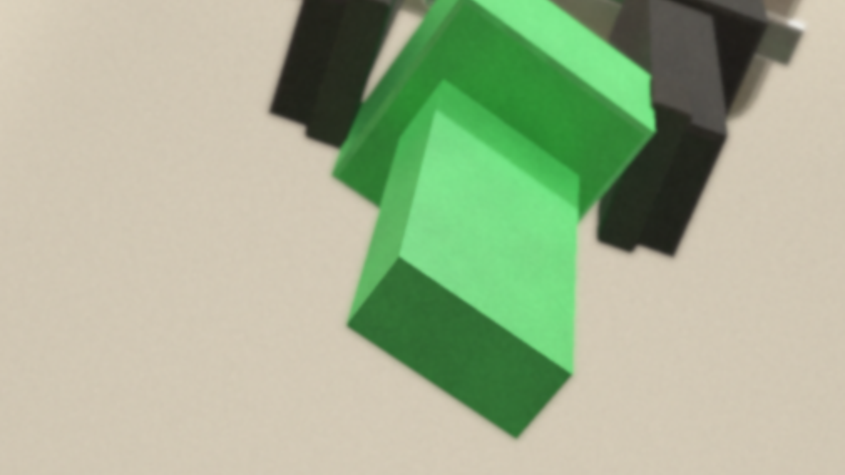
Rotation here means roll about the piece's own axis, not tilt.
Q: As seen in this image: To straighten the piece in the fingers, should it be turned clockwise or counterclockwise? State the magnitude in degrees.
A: 17° counterclockwise
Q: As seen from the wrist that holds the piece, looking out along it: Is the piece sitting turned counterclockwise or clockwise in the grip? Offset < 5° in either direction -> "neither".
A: Counterclockwise
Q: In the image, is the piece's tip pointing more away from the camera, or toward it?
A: Toward
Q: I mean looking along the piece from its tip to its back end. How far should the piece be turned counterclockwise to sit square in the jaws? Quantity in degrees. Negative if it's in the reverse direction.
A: 17
